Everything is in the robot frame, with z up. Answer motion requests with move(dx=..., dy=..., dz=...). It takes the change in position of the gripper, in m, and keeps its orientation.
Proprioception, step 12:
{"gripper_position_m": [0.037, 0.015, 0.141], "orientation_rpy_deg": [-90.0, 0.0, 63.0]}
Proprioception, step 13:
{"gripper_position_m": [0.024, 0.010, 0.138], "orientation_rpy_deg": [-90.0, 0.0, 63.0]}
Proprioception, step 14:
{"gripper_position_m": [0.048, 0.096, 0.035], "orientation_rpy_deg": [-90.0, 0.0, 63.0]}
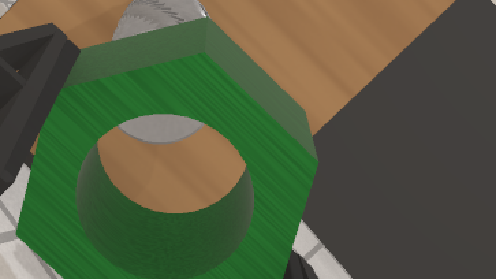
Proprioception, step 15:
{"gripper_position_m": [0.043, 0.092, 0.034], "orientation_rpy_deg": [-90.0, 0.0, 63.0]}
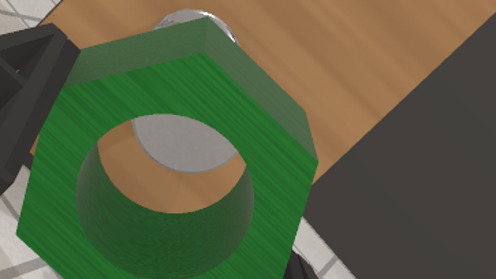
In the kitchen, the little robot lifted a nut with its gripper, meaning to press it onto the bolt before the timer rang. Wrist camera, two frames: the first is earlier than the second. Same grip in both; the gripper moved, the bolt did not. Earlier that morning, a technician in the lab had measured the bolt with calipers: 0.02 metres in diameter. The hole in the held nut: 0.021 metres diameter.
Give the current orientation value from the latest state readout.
[-90.0, 0.0, 63.0]
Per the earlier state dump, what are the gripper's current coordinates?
[0.043, 0.092, 0.034]
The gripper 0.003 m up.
move(dx=0.000, dy=0.000, dz=0.003)
